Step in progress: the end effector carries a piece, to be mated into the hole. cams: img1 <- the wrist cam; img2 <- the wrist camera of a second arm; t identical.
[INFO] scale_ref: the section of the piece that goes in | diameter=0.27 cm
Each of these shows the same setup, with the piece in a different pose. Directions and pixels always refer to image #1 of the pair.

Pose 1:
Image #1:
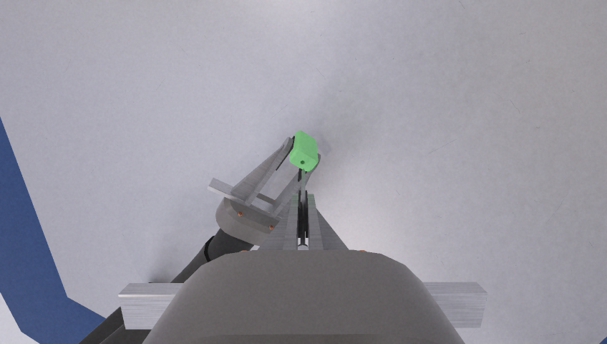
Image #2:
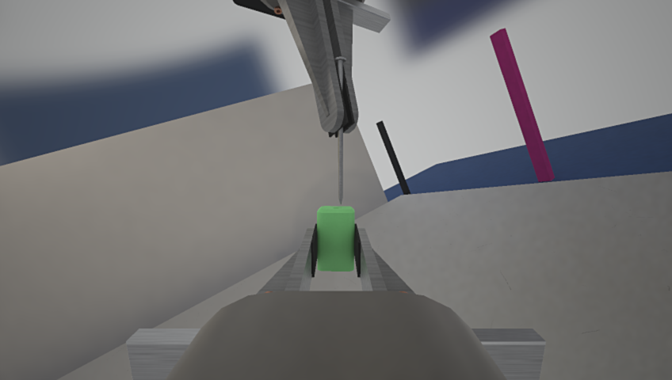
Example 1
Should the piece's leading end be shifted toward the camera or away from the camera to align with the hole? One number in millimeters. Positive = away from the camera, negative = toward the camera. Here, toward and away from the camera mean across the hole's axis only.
-4

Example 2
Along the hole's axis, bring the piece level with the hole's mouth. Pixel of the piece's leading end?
(303,166)

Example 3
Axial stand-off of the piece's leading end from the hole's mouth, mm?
2 mm

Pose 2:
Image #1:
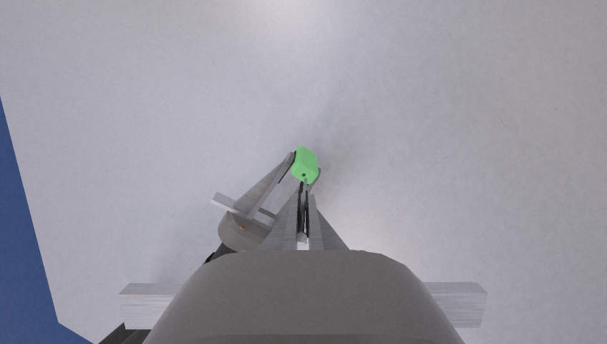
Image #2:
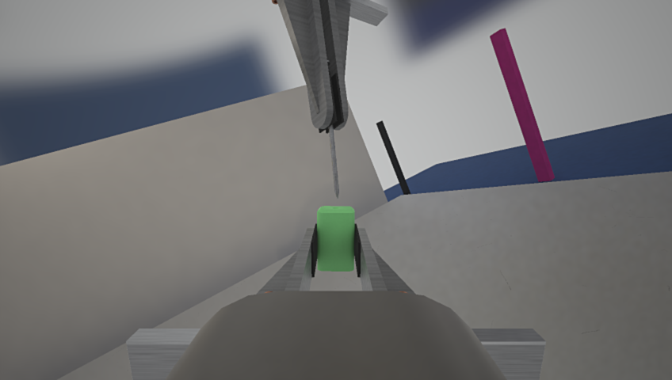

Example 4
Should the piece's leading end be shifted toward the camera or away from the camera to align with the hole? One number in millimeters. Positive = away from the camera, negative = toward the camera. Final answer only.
1

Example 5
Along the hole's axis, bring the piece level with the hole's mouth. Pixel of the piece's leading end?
(305,174)

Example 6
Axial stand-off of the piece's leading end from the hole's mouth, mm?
5 mm

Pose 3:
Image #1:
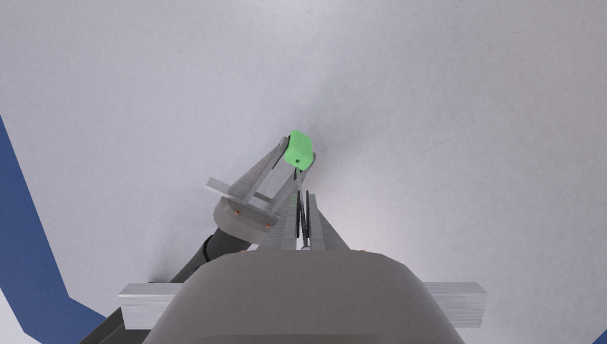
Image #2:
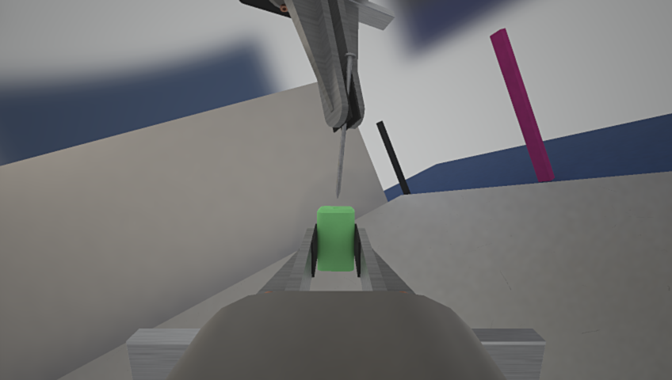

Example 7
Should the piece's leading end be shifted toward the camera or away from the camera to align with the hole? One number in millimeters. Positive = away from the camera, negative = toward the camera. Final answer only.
-2

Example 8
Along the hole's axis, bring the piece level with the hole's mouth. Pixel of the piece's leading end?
(297,163)

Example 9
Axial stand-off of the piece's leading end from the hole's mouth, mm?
6 mm

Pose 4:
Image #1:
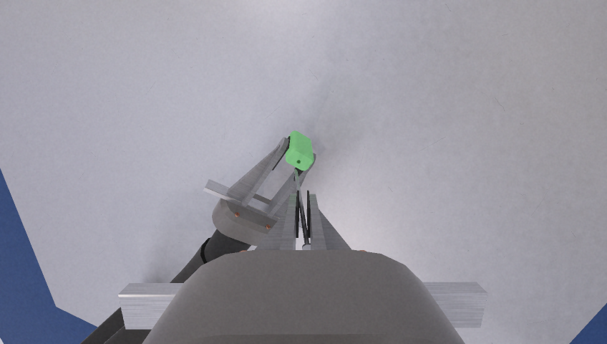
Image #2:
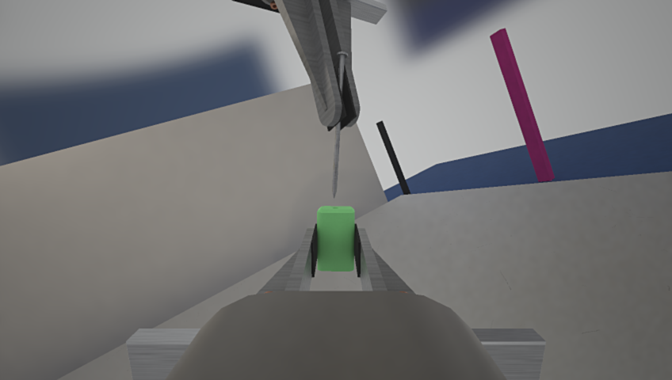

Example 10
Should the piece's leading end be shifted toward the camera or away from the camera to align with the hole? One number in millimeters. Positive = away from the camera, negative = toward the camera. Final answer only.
-2

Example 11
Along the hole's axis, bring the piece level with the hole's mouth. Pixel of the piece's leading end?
(295,164)

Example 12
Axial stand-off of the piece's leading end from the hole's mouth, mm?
6 mm

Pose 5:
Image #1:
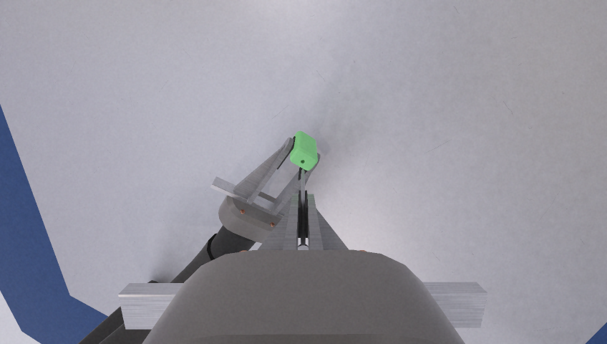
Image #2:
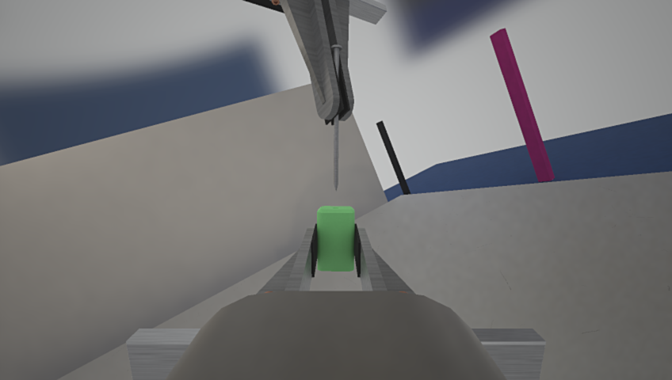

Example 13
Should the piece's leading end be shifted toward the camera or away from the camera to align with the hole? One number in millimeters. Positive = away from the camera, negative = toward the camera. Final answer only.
0

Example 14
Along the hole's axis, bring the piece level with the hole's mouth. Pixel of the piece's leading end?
(302,161)

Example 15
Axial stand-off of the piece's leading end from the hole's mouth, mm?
10 mm
